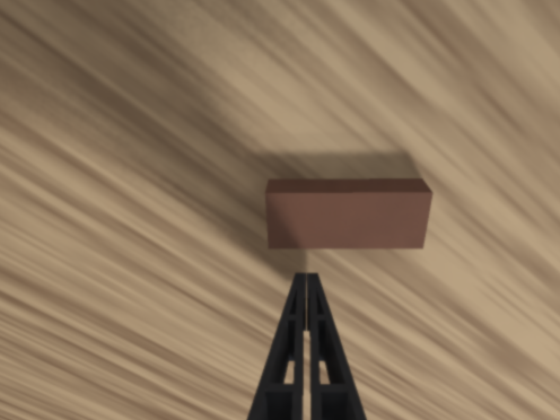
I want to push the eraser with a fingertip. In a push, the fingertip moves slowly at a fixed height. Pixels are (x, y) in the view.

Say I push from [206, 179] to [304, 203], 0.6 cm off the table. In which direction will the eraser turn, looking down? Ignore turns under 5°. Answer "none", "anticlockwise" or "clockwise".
none
